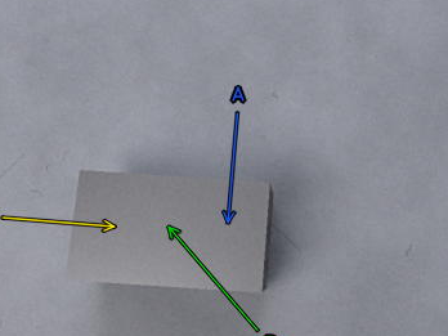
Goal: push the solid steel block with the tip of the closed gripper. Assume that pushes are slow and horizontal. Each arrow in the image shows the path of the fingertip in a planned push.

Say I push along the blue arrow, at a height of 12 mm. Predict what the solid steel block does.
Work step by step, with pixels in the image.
The push goes from (237, 112) to (228, 222).
In the image, it goes mostly down.
The center of mass is at (179, 232).
The push's line passes right of the center of mass.
Pushing down, right of the center of mass, turns it clockwise.
Answer: It slides, and turns clockwise by about 30° (seen from above).
